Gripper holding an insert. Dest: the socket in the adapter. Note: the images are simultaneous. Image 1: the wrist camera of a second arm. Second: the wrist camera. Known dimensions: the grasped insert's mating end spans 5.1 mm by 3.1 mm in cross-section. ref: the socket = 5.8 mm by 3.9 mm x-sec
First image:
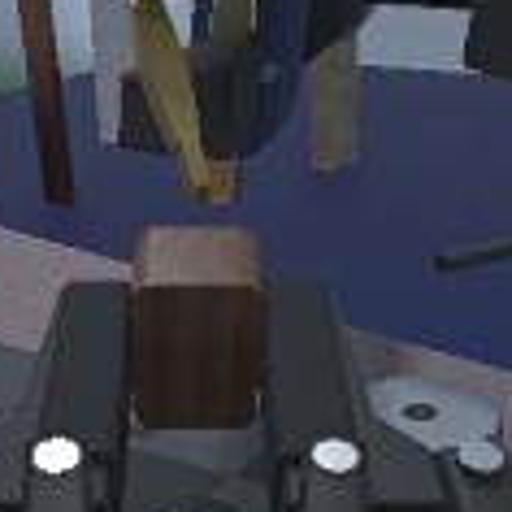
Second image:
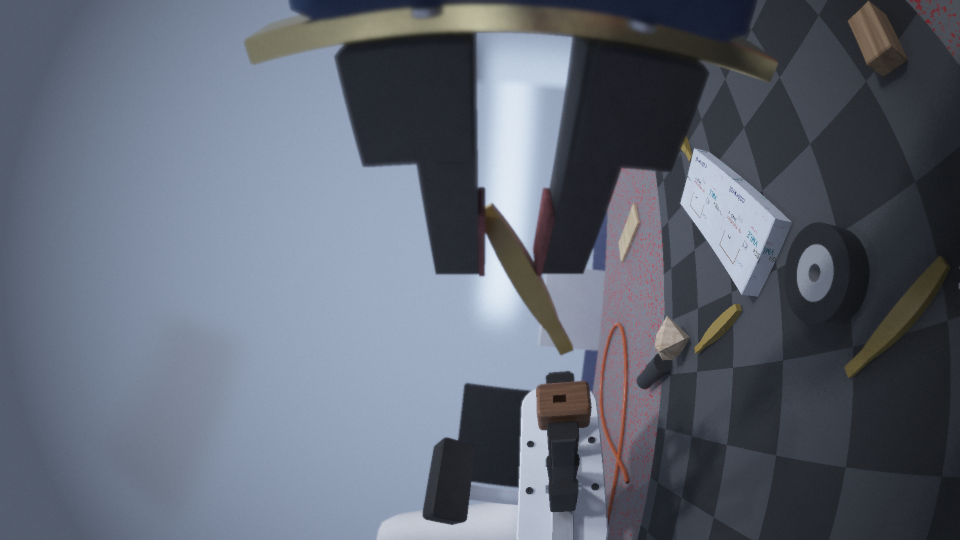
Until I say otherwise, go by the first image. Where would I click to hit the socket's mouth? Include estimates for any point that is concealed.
(201, 285)
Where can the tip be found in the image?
(201, 194)
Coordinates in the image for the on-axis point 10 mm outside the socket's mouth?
(201, 250)
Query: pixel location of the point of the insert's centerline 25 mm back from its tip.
(171, 95)
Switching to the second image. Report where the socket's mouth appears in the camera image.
(559, 398)
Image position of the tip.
(566, 350)
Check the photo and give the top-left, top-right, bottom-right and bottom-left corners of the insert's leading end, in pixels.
(560, 350), (572, 345), (573, 350), (560, 355)
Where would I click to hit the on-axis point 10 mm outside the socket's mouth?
(559, 386)
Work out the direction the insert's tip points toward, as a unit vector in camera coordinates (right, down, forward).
[0.50, 0.81, 0.30]
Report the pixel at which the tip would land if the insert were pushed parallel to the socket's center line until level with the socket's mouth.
(566, 398)
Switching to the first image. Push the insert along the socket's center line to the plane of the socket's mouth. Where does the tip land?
(203, 304)
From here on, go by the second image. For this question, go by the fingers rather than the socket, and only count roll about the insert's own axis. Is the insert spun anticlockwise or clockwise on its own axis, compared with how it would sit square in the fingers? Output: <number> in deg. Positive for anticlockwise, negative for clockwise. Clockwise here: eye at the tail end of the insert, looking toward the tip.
-9
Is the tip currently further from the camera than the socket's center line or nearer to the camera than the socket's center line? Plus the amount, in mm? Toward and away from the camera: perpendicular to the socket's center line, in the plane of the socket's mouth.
0 mm
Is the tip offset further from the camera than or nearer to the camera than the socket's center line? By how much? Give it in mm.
0 mm
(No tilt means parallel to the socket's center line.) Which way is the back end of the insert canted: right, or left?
It's canted left.
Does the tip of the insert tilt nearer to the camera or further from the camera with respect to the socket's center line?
Nearer
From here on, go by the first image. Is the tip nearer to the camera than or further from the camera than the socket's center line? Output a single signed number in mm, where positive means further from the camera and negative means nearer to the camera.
3
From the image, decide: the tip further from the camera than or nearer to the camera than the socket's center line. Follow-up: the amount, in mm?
3 mm further
